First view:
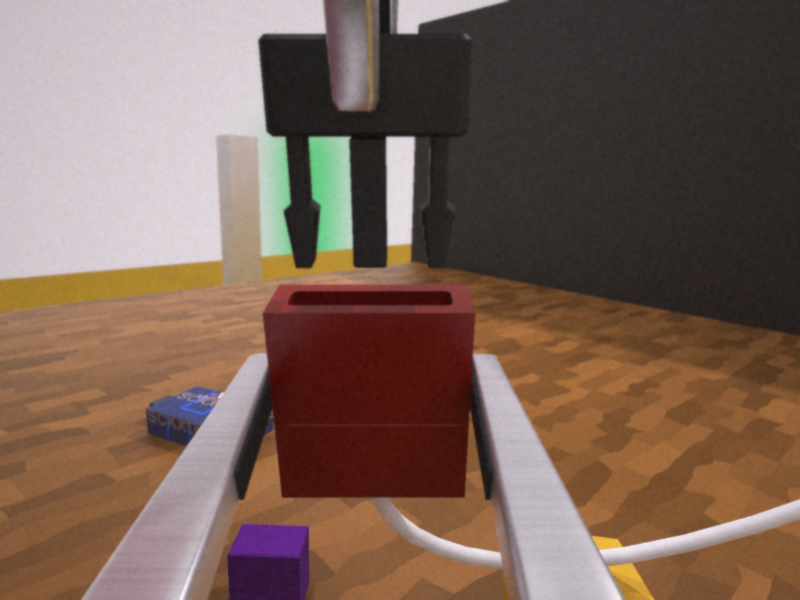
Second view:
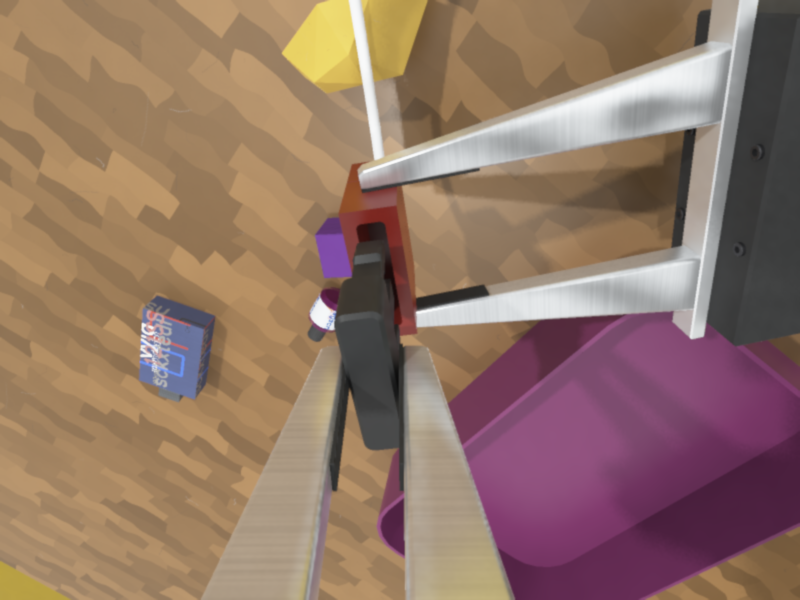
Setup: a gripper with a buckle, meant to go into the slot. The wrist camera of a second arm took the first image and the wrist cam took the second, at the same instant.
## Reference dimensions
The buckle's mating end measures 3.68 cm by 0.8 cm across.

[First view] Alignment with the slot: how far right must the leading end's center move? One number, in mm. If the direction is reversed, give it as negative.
-0.2
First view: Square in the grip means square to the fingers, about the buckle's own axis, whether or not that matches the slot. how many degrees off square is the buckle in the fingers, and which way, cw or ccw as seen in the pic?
8.2° ccw
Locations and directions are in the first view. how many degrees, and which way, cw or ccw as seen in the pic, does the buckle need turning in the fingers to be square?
8.2° cw
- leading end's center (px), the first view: (371, 262)
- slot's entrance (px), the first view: (370, 297)
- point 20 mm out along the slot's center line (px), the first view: (369, 213)
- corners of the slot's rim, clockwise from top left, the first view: (293, 290), (450, 290), (453, 305), (286, 305)
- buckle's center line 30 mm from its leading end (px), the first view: (368, 124)
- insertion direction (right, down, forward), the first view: [0.00, 0.93, 0.38]
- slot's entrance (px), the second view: (380, 277)
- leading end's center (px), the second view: (379, 290)
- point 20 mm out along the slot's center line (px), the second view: (378, 310)
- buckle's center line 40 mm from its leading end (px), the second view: (374, 372)
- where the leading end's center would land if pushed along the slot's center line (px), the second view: (380, 277)
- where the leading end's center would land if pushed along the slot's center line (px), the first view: (371, 297)
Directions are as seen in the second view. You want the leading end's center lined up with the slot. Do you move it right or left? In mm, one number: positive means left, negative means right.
-0.1
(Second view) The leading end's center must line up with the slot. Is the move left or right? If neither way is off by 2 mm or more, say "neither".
neither
